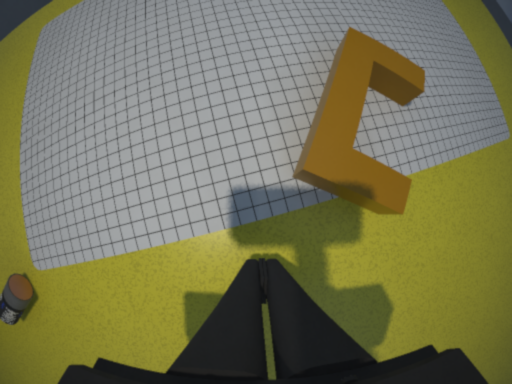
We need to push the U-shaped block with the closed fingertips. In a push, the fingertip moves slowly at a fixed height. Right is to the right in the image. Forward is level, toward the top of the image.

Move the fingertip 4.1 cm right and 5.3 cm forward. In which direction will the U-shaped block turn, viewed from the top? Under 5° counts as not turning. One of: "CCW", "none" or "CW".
none

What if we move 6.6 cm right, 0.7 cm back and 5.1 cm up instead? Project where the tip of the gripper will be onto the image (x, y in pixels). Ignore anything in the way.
[438, 303]

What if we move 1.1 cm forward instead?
[261, 248]
